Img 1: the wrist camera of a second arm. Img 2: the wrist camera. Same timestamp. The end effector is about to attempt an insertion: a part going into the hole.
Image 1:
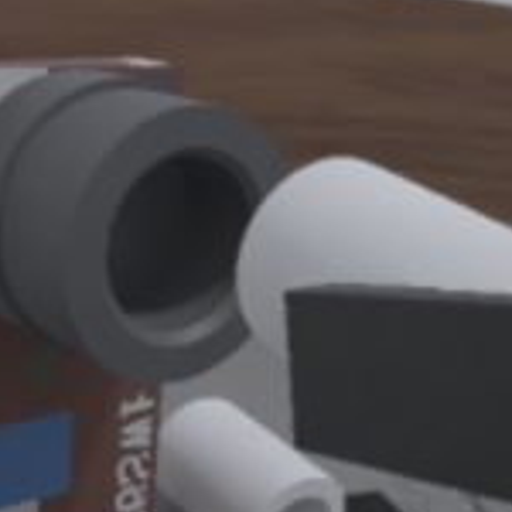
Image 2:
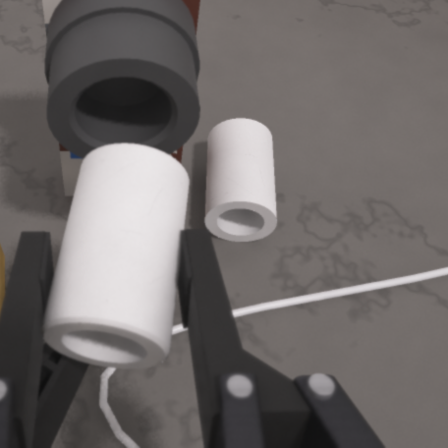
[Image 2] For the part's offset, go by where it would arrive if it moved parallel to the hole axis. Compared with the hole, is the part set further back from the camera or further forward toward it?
Further forward
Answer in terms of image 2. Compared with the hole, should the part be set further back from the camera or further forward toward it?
Further back
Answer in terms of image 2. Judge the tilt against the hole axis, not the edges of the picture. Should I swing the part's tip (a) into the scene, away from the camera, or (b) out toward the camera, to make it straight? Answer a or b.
a
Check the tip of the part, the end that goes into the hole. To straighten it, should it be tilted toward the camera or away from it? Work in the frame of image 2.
Away from it
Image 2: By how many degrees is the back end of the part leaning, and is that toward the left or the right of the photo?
10.2°, toward the left.
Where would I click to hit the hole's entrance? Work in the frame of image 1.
x=189, y=248
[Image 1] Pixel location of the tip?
x=327, y=259
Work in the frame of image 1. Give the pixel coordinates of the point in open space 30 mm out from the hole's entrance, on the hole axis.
x=317, y=301
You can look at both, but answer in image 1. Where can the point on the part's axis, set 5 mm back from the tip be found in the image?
x=347, y=271
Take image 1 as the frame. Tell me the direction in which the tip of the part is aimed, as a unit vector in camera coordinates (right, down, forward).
[-0.39, -0.46, 0.80]
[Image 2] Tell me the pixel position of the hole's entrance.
x=123, y=117
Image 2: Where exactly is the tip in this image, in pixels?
x=134, y=177
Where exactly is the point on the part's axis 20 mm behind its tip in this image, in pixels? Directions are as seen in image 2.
x=123, y=240
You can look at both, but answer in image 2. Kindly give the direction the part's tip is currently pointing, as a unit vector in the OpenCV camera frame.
[0.15, -0.79, 0.59]
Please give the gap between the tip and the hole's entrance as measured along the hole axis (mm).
29
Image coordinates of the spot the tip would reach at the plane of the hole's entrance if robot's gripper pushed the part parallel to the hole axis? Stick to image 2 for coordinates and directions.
x=131, y=104
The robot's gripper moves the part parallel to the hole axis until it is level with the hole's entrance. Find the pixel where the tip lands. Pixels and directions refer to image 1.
x=203, y=214
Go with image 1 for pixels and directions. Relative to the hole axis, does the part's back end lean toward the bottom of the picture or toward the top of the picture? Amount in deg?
7.1° down
